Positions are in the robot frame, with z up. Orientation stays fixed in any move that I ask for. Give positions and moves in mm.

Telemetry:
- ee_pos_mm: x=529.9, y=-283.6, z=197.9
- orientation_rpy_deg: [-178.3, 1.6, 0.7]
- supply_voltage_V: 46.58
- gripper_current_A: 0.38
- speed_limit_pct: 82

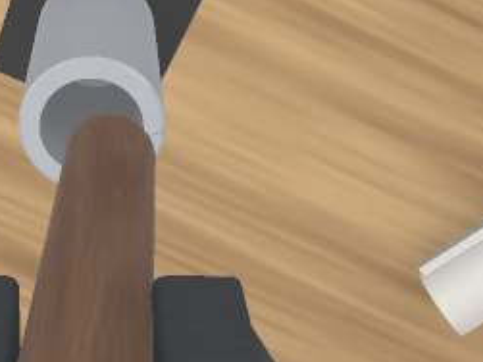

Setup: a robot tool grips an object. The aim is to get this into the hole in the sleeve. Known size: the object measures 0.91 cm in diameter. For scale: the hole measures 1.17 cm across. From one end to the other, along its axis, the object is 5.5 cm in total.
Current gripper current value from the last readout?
0.38 A
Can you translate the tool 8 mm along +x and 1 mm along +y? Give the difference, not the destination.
x=8.0, y=1.0, z=0.0
